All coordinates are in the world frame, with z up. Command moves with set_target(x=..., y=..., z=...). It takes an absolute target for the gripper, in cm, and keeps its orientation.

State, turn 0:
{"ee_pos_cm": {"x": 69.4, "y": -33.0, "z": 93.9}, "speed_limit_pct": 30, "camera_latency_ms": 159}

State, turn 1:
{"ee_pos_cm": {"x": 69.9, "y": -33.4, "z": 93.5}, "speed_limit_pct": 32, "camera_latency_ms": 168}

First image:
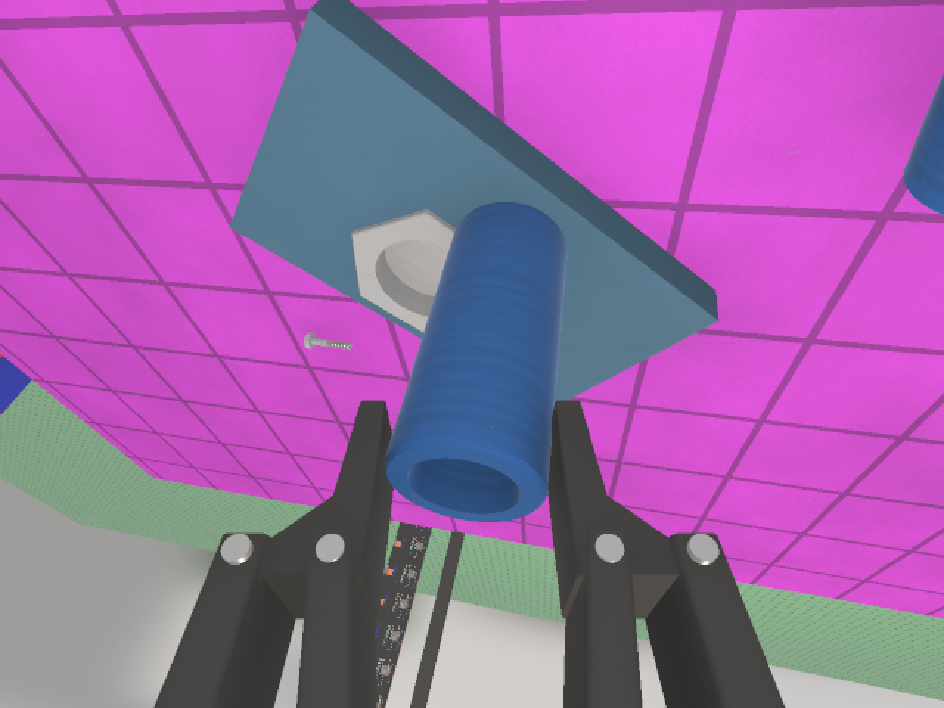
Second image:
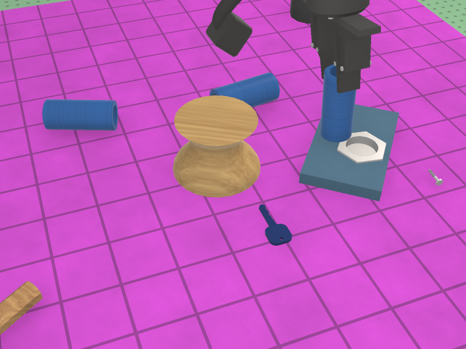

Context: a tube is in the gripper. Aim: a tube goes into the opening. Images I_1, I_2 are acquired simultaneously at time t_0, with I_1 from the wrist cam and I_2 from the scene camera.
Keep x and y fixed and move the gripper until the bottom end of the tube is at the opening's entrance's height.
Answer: set_target(x=69.9, y=-33.4, z=93.4)

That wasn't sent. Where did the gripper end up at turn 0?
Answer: {"x": 69.4, "y": -33.0, "z": 93.9}
